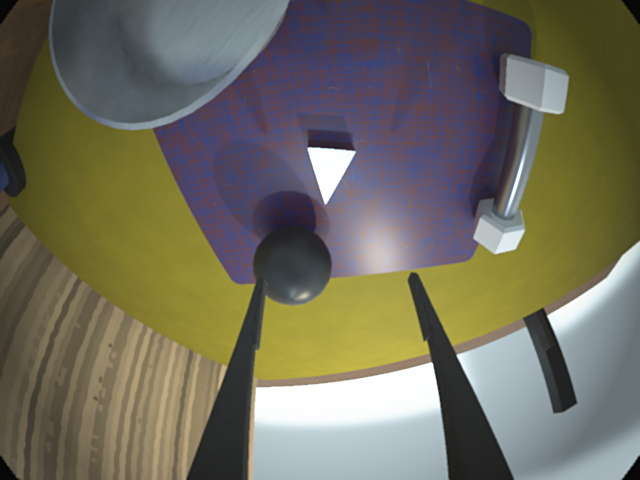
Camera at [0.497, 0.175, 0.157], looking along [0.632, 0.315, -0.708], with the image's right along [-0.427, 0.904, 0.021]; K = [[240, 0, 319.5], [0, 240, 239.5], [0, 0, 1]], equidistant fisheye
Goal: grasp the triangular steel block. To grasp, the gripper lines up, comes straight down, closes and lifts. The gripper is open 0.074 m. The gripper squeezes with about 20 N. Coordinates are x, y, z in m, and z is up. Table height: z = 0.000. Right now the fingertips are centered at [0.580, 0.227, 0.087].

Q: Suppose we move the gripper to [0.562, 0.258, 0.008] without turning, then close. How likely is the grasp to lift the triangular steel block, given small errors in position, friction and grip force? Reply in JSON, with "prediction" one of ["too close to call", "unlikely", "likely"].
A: {"prediction": "unlikely"}

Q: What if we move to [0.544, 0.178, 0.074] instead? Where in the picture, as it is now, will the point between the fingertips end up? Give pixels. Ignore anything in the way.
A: [270, 171]

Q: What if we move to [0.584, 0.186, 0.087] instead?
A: [258, 262]

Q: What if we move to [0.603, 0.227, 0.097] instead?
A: [320, 316]

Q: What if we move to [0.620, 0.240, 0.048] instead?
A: [326, 269]
